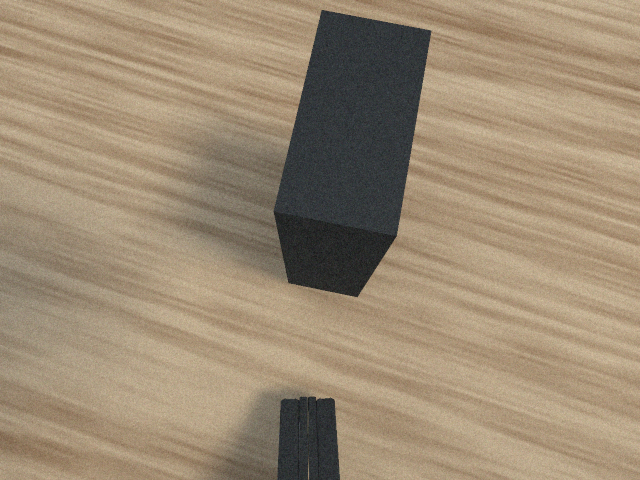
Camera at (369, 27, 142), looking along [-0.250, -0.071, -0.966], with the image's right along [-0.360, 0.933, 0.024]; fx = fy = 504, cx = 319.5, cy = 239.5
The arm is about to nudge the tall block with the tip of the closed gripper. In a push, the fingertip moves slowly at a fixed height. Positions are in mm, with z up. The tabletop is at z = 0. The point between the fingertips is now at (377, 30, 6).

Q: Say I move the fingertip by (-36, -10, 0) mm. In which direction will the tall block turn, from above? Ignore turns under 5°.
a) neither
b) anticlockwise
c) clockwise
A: a
